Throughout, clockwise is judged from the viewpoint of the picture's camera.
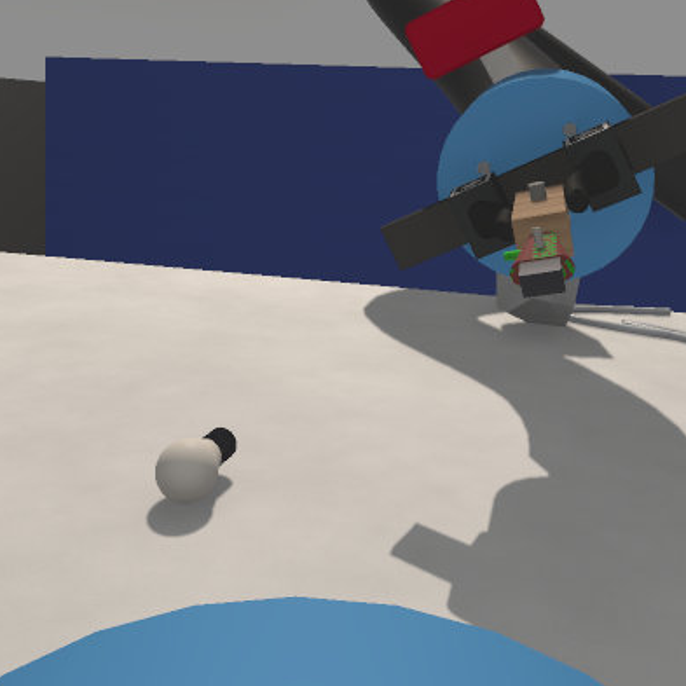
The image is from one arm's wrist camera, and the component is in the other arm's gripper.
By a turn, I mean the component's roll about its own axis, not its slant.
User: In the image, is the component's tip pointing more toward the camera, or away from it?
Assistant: Toward
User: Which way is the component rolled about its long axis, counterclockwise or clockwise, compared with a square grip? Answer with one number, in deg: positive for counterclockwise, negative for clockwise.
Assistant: -13
